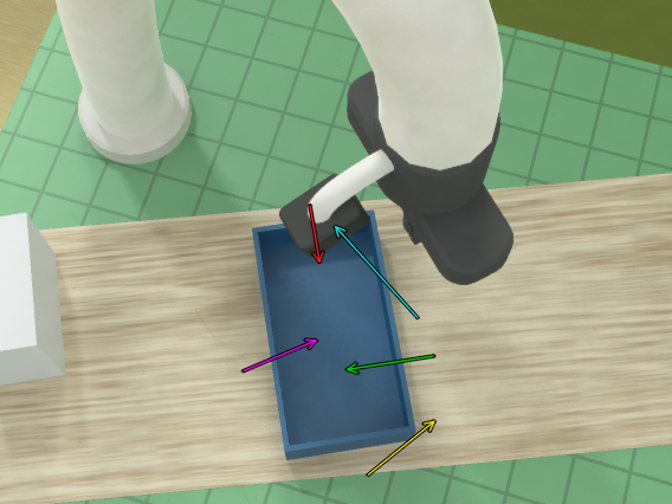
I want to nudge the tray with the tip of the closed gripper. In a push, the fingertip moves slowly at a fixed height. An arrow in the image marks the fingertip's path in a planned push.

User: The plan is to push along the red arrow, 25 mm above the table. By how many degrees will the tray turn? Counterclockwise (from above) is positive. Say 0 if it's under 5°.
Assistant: 0

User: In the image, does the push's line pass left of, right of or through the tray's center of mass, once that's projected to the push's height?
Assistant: Through it

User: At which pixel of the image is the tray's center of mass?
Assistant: (331, 335)

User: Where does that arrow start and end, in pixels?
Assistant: From (310, 205) to (319, 261)
